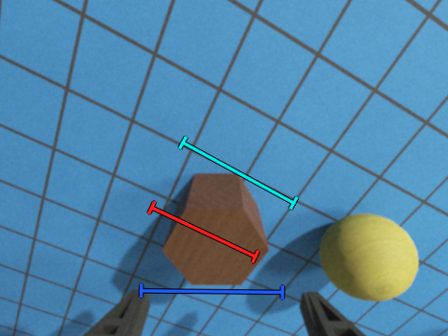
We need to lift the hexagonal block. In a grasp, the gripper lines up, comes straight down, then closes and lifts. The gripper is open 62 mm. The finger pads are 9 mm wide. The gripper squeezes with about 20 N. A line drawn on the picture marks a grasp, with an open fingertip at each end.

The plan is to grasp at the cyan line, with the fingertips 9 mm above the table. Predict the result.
A finger catches its edge, and pushes it aside.
